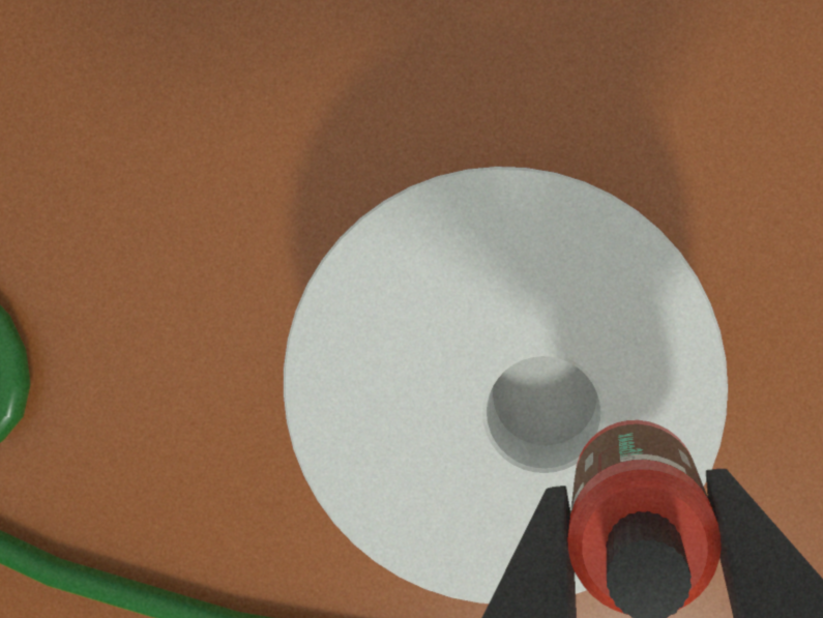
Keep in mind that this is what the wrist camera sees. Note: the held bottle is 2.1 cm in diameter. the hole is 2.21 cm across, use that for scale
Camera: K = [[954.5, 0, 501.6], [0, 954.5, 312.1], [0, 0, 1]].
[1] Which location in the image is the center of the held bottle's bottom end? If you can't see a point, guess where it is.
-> (635, 476)
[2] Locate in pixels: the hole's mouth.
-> (543, 413)
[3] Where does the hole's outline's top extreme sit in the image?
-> (543, 356)
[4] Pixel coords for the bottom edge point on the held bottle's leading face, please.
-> (634, 523)
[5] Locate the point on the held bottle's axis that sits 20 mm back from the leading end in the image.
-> (639, 510)
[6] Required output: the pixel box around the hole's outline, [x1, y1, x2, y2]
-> [486, 357, 600, 468]
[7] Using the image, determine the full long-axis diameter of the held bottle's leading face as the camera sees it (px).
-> 98
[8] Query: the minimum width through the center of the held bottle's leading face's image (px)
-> 94
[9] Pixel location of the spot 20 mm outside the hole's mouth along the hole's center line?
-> (541, 439)
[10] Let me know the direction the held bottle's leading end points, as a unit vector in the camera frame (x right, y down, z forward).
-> [0.10, -0.09, 0.99]
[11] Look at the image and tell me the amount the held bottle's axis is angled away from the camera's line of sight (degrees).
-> 15
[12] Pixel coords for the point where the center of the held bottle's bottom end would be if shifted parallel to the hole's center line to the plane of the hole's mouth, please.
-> (628, 452)
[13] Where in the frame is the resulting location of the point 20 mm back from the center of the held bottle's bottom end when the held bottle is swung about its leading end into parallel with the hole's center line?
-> (645, 513)
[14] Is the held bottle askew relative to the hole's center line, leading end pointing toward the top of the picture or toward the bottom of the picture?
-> Down
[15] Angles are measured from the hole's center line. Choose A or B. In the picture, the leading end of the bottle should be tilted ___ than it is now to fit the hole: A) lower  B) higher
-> B
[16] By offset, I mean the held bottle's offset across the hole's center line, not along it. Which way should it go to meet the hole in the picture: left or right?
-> Left
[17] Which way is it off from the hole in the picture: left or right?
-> Right
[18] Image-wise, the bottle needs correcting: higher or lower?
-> Higher
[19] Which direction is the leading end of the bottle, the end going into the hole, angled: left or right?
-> right
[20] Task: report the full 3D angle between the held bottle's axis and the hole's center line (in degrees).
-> 3
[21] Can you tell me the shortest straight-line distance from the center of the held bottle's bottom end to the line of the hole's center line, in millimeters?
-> 18.0
